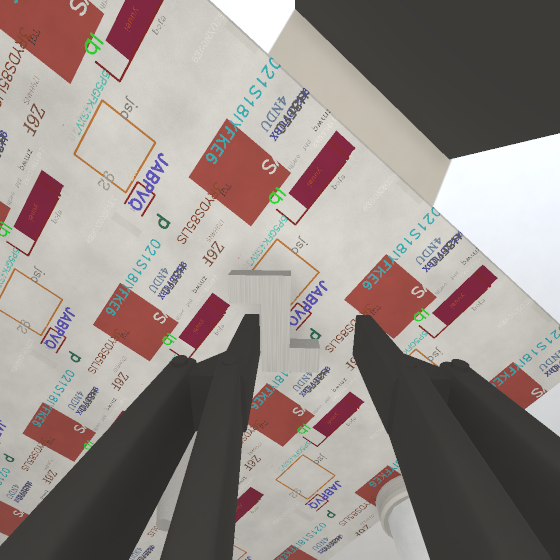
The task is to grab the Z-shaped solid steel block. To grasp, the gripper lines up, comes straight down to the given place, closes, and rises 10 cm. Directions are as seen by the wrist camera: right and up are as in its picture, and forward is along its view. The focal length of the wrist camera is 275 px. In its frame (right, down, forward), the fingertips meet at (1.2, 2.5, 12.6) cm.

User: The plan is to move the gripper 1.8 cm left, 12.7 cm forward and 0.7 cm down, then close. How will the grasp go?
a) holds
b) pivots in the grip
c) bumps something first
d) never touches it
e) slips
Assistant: a

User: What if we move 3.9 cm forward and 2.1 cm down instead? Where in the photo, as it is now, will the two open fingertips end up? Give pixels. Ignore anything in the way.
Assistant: (264, 357) and (336, 358)

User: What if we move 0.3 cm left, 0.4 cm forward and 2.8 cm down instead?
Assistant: (255, 391) and (346, 392)
